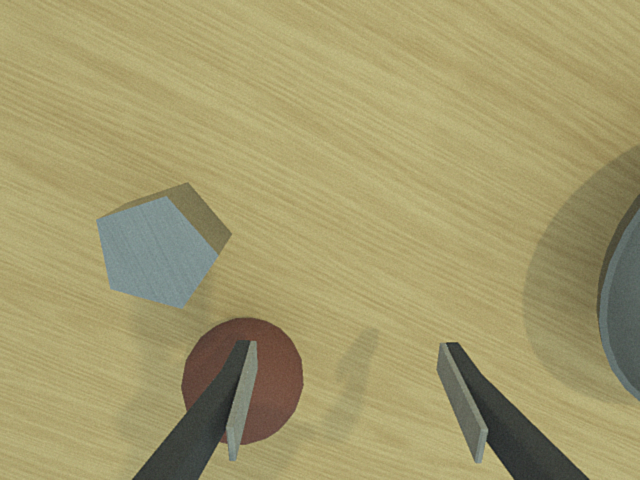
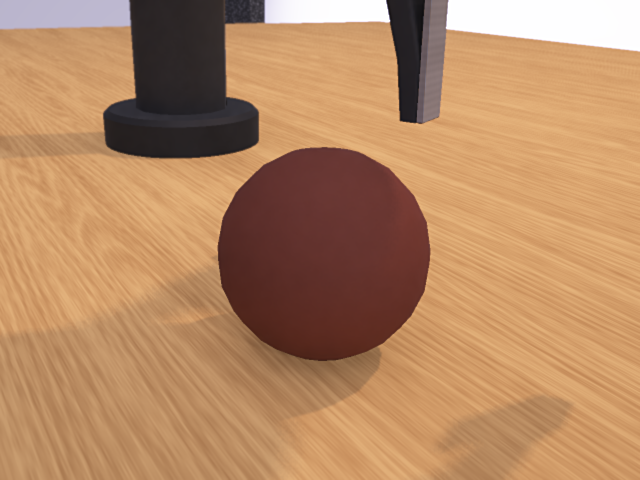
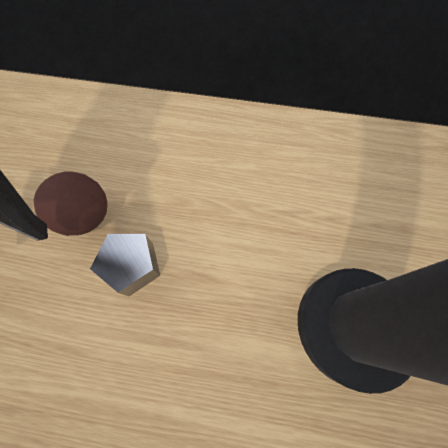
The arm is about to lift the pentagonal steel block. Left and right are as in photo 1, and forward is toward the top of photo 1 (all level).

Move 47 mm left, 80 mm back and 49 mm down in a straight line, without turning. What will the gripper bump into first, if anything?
The ball
